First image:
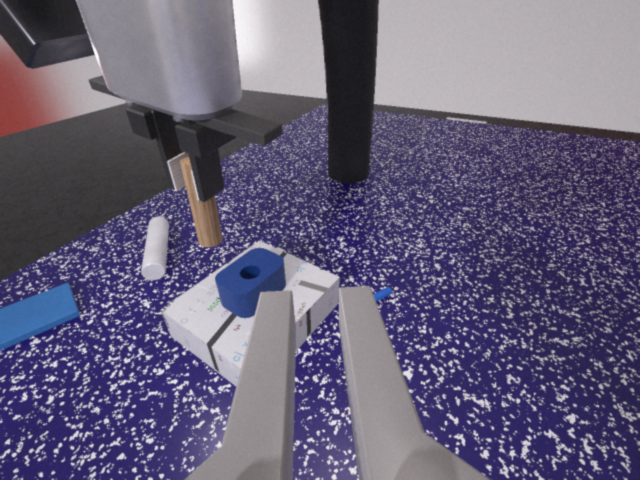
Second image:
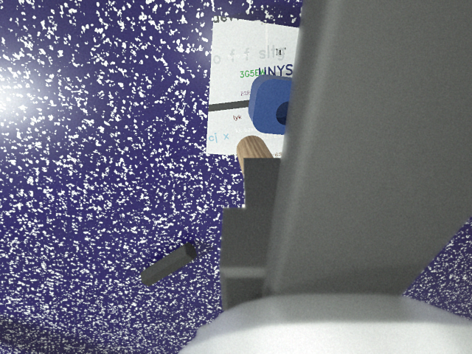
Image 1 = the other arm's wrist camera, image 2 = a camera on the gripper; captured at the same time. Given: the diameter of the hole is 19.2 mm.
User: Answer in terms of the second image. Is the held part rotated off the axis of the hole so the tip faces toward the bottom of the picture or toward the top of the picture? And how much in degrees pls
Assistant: 0°

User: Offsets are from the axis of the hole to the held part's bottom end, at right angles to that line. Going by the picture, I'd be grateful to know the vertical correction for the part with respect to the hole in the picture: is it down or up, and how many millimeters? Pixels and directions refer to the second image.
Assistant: Up, 3.6 mm

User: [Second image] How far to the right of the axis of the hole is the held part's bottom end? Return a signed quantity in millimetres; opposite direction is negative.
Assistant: -37.9

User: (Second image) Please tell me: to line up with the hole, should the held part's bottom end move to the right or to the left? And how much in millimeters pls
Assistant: Right, 37.9 mm
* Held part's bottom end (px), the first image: [210, 240]
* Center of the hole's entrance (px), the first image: [250, 272]
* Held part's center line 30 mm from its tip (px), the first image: [203, 204]
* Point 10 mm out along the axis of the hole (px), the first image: [248, 263]
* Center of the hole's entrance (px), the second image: [287, 113]
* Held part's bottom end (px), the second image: [251, 149]
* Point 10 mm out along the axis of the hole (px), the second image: [291, 117]
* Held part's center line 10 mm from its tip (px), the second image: [254, 157]
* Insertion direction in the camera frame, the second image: [-0.08, -0.50, 0.86]
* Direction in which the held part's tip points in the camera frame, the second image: [-0.12, -0.50, 0.86]
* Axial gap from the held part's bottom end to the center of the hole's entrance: 61.8 mm
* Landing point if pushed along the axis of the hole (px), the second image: [240, 119]
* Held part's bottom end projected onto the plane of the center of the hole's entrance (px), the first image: [225, 300]
